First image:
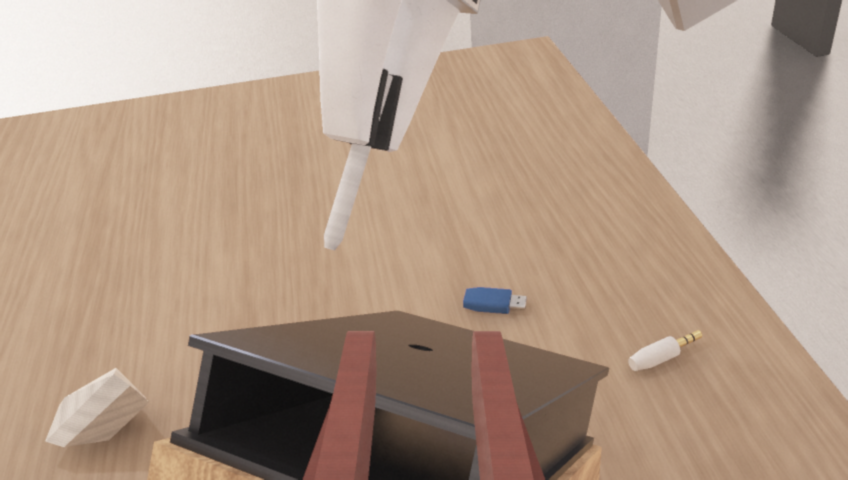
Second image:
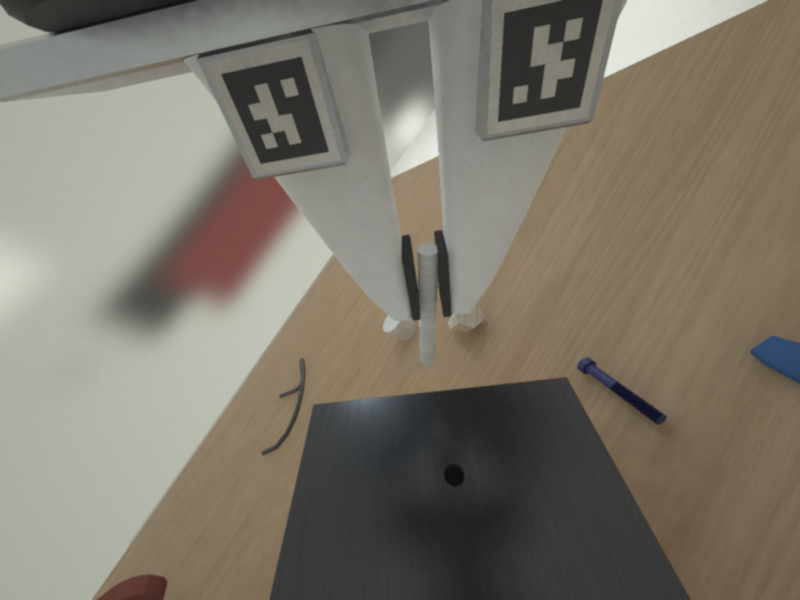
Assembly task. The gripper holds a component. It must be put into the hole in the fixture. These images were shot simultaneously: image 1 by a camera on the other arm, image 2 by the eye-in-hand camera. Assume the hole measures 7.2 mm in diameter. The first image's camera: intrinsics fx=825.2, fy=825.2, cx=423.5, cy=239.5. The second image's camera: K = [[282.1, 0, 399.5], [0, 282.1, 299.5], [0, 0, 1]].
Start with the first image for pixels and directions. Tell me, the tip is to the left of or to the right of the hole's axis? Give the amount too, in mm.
left, 31.2 mm
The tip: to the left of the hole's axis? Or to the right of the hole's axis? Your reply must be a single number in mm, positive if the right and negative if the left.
-31.2
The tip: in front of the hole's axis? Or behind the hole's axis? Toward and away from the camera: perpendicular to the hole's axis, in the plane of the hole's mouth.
behind
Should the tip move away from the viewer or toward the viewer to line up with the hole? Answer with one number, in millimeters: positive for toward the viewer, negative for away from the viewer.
+10.4
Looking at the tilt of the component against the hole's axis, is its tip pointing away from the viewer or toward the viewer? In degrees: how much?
toward, 3 deg
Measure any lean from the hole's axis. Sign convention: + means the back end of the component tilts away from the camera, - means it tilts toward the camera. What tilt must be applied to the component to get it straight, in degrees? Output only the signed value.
-3
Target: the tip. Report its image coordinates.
(329, 248)
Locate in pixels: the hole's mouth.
(420, 347)
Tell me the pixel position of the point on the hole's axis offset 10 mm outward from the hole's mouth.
(427, 313)
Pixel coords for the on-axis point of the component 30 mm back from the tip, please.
(359, 150)
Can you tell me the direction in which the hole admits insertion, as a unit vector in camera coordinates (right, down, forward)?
[-0.20, 0.98, 0.06]
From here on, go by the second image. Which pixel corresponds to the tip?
(427, 363)
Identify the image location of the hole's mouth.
(454, 474)
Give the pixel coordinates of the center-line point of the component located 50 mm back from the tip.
(427, 260)
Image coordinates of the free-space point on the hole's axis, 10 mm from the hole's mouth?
(453, 464)
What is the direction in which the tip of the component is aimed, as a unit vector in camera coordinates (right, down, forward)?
[0.06, 0.72, 0.70]
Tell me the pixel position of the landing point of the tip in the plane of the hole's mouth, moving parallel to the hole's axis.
(431, 393)
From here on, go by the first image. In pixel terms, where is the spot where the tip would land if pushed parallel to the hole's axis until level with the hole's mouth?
(315, 320)
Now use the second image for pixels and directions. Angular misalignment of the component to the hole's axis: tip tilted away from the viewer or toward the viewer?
away
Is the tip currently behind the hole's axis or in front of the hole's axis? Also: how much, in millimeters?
behind, 32.5 mm
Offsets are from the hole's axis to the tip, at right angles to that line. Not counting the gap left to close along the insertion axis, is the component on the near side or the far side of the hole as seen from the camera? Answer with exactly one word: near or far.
far
